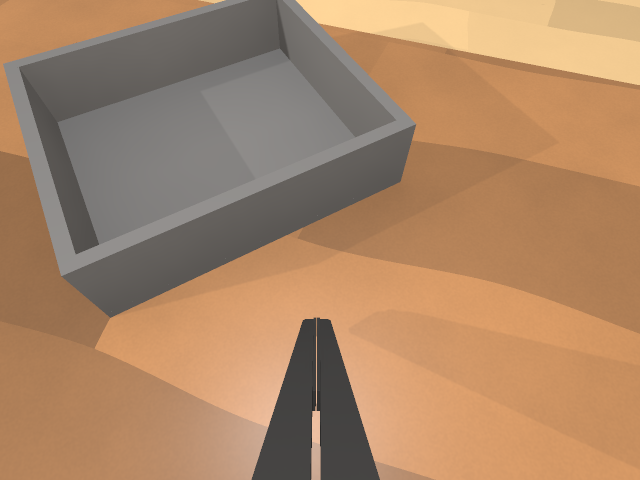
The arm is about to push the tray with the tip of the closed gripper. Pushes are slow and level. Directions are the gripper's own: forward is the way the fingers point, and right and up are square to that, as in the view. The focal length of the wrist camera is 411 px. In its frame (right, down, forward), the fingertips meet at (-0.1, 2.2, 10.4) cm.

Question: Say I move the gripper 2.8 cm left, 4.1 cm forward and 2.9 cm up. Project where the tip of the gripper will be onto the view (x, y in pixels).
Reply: (229, 171)

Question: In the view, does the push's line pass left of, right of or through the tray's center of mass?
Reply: Through it

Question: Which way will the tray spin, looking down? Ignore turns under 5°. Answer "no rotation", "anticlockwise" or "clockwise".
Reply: no rotation
